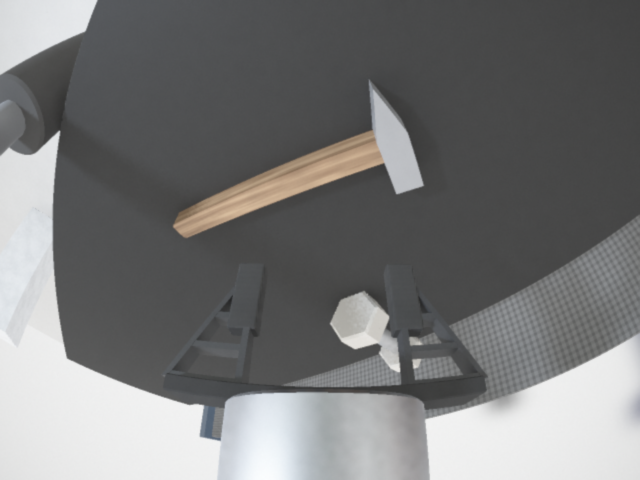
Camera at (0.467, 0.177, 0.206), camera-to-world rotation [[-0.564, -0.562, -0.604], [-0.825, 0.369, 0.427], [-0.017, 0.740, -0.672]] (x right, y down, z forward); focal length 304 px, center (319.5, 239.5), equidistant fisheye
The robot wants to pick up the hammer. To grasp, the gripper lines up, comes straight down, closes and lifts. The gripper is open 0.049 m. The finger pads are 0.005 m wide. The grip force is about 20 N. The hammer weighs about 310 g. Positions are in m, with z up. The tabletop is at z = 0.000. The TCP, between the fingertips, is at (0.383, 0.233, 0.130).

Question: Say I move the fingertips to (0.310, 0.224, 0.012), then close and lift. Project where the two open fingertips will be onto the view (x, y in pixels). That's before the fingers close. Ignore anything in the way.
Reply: (354, 193) and (412, 194)

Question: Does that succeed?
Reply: No

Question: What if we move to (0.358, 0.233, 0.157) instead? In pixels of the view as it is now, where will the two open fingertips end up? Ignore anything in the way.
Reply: (299, 346) and (413, 345)

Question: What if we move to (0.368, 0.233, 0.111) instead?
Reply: (291, 251) and (392, 252)

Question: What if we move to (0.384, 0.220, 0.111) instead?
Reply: (292, 223) and (403, 224)

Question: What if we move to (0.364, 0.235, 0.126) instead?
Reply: (291, 283) and (395, 283)
